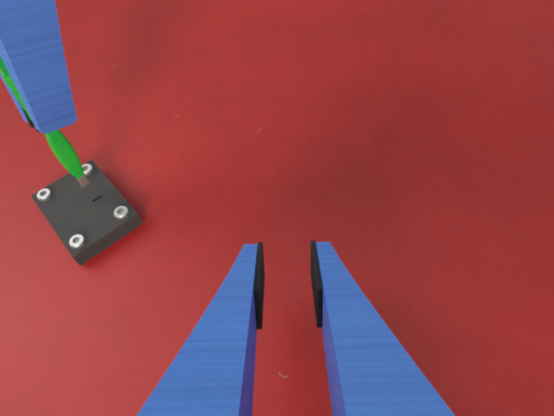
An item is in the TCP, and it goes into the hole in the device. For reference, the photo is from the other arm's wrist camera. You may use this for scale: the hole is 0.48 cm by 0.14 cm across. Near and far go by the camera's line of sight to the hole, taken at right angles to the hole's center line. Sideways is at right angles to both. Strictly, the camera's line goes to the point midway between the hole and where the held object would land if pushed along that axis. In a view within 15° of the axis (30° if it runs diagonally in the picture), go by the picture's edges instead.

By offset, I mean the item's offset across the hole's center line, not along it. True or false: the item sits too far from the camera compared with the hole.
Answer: True
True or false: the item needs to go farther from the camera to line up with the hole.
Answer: False
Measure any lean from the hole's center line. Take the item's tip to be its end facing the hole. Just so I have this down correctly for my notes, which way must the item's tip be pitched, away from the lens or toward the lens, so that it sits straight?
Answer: Away
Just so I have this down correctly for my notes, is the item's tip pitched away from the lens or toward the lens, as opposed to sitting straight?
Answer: Toward
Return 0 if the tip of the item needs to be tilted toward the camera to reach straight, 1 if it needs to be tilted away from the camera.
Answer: 1
